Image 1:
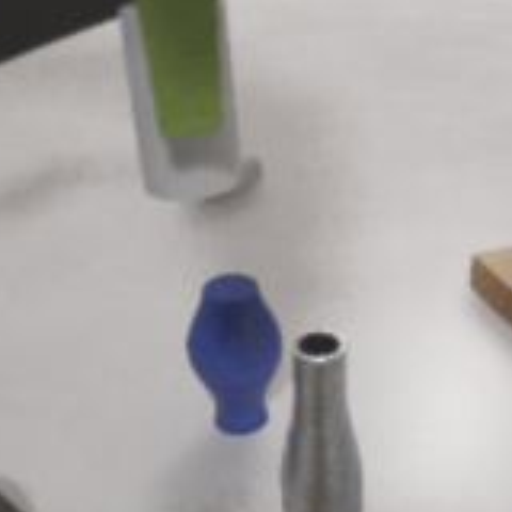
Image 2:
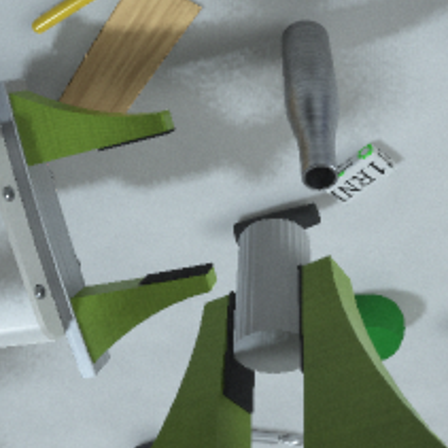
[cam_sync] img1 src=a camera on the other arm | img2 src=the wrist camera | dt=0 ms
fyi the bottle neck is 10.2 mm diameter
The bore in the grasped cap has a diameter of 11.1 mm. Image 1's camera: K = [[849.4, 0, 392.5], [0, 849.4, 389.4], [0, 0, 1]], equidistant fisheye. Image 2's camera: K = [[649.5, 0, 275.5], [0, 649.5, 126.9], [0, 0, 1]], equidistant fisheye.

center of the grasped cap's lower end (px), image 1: (193, 180)
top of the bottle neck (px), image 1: (318, 344)
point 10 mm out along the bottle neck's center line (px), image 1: (317, 296)
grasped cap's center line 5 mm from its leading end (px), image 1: (189, 150)
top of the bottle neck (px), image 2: (320, 177)
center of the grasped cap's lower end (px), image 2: (274, 243)
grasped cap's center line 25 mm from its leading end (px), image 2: (274, 340)
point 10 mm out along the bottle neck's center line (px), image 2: (322, 204)
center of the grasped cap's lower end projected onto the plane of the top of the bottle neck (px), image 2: (271, 135)
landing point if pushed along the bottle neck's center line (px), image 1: (211, 367)
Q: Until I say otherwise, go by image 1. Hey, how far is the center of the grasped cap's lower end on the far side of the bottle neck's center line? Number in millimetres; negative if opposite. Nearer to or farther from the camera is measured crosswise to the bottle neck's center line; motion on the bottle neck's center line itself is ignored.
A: -5.1
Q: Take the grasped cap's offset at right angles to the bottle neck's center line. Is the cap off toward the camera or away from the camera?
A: toward the camera
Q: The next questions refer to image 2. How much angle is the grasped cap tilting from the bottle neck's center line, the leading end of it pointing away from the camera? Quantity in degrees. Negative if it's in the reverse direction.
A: 3
